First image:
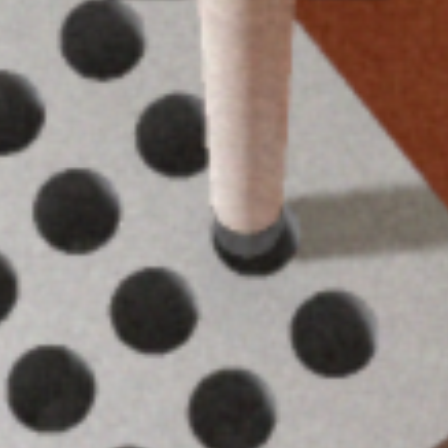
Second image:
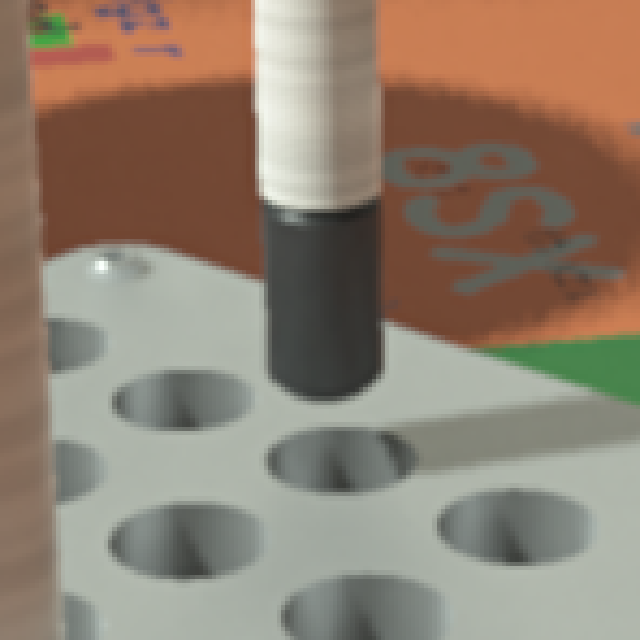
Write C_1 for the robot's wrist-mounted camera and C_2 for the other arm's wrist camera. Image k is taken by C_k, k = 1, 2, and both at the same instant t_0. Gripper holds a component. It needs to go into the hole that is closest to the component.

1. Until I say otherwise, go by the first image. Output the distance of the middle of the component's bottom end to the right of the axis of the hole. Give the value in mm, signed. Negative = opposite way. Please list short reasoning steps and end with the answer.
Bottom at (247, 224), hole at (256, 233)
Gap along the axis ≈ 5.5 mm
Pushed straight in, it lands at (247, 234)
Its miss has a component of 8.4 px to the left
Scale that way ≈ 8.84 px/mm
Offset = 8.4 / 8.84 = 1.0 mm
Final answer: -1.0
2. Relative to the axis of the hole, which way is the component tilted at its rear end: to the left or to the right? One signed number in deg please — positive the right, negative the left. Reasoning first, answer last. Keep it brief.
Bottom at (247, 224)
50 mm back along its center line: (247, 114)
If it were straight, that would be at (248, 116)
The difference has a component of 1.3 px to the left
At about 10.74 px/mm, that's 1.3 / 10.74 = 0.1 mm
Its rear end leans asin(0.1 / 50) = 0° that way
Final answer: 0
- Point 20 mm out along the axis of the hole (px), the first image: (256, 196)
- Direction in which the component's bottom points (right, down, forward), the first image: [-0.02, 0.25, 0.97]
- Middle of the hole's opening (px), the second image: (341, 459)
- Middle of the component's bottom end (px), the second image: (325, 384)
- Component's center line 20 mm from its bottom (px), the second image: (318, 90)
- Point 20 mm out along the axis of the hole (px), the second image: (335, 171)
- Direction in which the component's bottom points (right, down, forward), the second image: [0.04, 0.95, 0.32]
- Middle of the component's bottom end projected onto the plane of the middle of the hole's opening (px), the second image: (327, 460)
